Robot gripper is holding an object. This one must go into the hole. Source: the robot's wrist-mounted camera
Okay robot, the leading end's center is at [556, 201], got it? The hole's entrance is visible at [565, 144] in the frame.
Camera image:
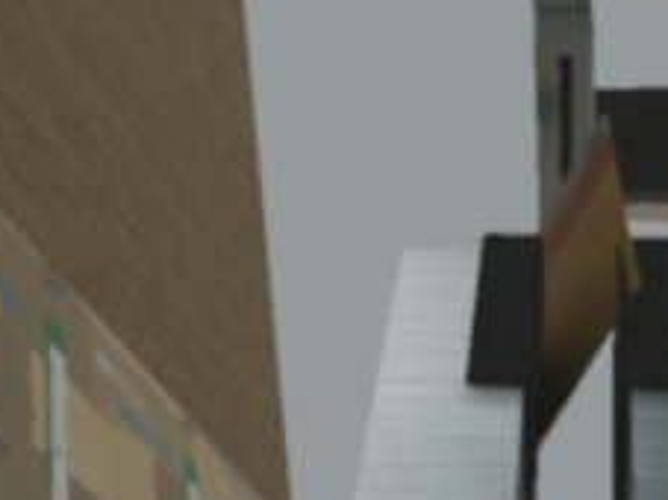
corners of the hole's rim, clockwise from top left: [558, 57], [570, 57], [571, 223], [560, 223]
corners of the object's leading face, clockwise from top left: [600, 117], [605, 119], [515, 279], [510, 277]
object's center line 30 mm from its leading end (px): [577, 356]
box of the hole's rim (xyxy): [558, 57, 571, 223]
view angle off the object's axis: 31 degrees
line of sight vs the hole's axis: 40 degrees
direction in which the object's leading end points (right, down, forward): [-0.09, -0.54, 0.84]
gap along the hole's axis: 5.5 mm
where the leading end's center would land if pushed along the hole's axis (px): [555, 170]
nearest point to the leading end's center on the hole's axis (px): [566, 175]
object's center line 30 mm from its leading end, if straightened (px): [563, 399]
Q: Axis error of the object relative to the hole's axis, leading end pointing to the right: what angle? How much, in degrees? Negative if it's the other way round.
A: -3
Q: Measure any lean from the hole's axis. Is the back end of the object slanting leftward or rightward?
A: It slants rightward.
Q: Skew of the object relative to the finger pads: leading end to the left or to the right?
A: left
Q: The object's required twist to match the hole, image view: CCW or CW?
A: CCW
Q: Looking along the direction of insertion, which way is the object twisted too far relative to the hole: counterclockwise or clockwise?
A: clockwise
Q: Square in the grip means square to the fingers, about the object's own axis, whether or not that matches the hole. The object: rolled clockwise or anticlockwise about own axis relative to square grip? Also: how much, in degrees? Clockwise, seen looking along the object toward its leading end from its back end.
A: clockwise, 26 degrees
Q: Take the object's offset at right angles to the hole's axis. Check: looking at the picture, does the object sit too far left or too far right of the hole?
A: Too far left
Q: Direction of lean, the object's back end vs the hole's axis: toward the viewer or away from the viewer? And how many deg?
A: toward, 11 degrees
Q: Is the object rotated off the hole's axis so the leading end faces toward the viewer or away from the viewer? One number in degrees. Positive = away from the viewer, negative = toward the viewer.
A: +11
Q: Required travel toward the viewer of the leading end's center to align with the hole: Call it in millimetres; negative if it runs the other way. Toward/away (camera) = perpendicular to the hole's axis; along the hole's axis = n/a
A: +3.8
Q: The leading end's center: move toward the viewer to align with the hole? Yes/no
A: yes
